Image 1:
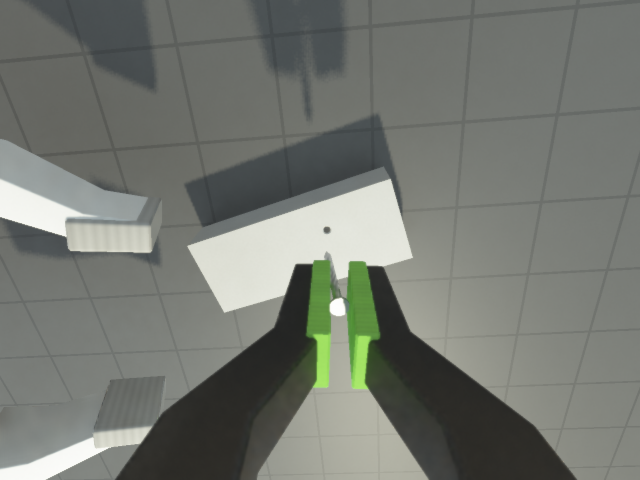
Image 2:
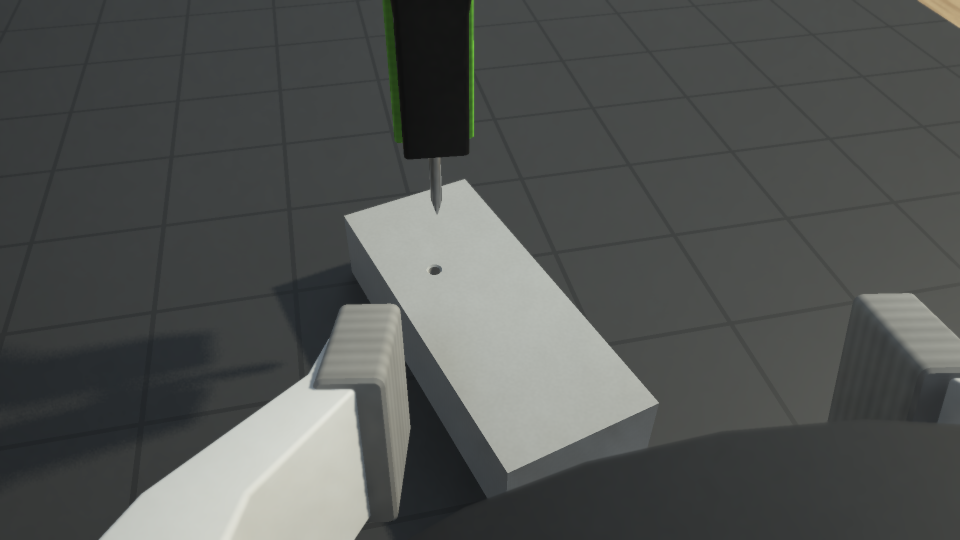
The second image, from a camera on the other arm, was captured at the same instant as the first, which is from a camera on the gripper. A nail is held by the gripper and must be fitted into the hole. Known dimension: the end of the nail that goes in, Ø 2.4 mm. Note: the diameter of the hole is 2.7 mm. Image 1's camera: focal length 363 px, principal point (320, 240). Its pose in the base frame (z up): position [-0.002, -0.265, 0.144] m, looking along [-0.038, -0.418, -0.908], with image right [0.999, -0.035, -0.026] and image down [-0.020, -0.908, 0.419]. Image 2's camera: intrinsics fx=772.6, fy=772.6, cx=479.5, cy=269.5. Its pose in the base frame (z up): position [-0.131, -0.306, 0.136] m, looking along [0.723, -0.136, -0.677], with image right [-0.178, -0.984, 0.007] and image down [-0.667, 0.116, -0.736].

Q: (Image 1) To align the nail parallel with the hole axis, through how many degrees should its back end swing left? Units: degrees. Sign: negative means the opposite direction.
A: +7
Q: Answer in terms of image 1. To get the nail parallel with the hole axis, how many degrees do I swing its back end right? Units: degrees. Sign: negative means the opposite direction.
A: -7
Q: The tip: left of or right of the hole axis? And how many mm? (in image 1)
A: 0.0 mm
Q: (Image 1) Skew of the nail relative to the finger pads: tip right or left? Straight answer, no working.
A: Left
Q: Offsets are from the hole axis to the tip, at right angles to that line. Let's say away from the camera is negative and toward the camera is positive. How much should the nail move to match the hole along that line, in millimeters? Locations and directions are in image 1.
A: +1.1 mm
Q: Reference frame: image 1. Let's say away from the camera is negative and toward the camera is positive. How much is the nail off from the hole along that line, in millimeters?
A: -1.1 mm
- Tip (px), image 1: (326, 251)
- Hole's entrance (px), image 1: (326, 230)
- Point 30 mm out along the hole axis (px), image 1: (325, 269)
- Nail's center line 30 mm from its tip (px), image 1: (338, 302)
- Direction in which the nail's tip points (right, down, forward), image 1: [-0.09, -0.42, 0.90]
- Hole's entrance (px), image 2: (434, 269)
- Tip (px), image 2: (437, 213)
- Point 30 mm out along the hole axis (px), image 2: (429, 158)
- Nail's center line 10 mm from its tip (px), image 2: (435, 172)
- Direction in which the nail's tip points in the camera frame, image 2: [0.01, 0.81, 0.59]
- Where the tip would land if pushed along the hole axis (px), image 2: (439, 269)
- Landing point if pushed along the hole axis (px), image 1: (326, 232)
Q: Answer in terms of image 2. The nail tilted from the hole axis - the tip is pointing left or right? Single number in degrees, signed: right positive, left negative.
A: 0
